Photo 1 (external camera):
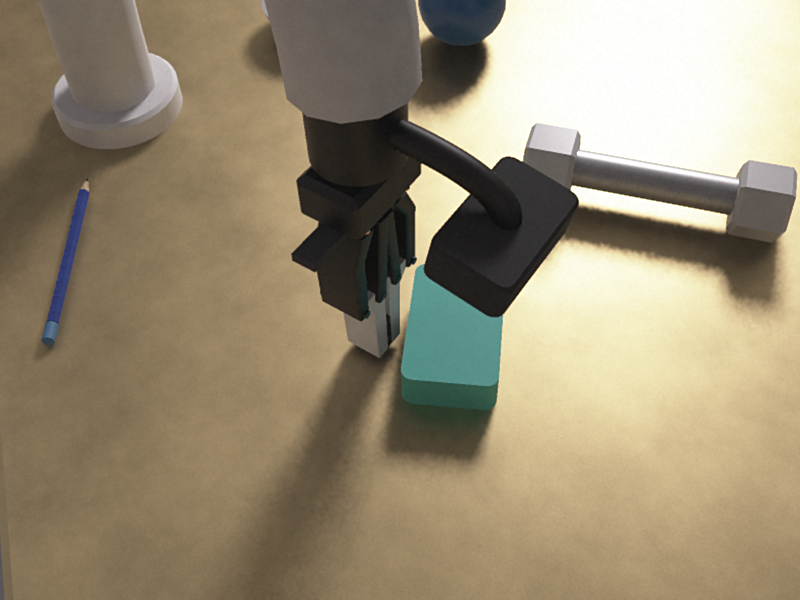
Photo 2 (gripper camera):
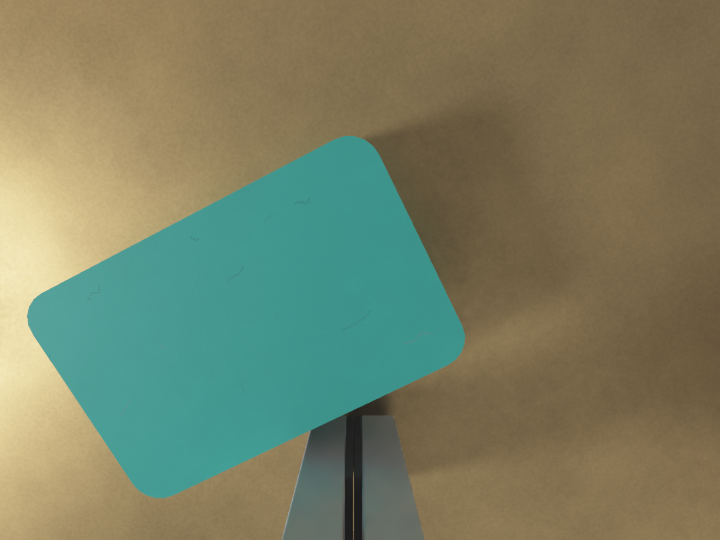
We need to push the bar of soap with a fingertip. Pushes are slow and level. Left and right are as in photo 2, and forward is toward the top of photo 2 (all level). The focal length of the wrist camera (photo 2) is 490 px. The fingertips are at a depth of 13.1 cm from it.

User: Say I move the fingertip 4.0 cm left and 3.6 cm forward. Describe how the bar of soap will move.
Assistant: It slides, and turns clockwise by about 30° (seen from above).
